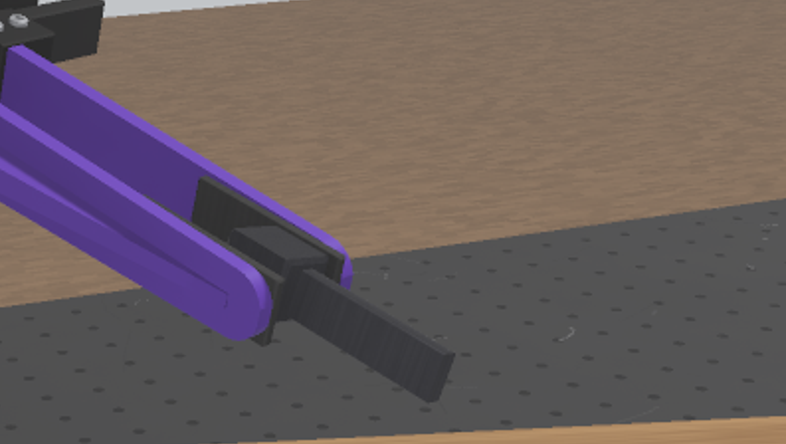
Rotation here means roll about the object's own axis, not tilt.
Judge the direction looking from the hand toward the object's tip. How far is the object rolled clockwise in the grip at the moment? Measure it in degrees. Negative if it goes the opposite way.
-11.7

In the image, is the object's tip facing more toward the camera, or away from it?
toward

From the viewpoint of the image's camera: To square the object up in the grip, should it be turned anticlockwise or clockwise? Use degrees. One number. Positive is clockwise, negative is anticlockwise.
-11.7

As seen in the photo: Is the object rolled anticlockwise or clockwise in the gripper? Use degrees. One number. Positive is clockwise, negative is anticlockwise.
11.7
